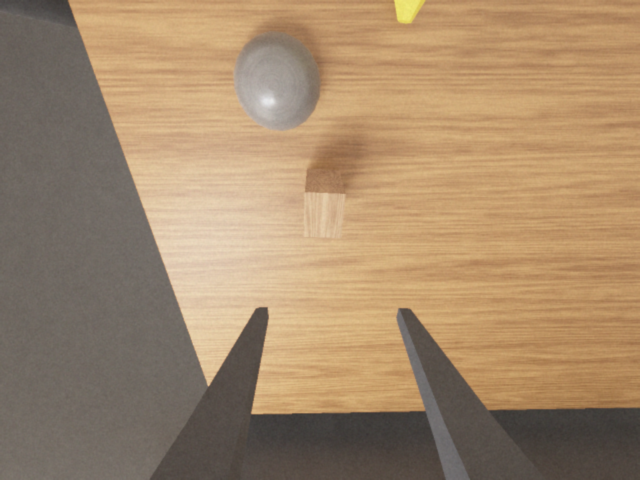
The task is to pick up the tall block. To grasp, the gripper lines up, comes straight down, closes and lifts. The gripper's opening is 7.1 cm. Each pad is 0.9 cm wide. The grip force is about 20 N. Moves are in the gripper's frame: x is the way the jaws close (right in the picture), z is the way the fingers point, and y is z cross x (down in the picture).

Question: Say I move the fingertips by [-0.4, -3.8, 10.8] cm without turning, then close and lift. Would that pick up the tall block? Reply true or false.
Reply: true
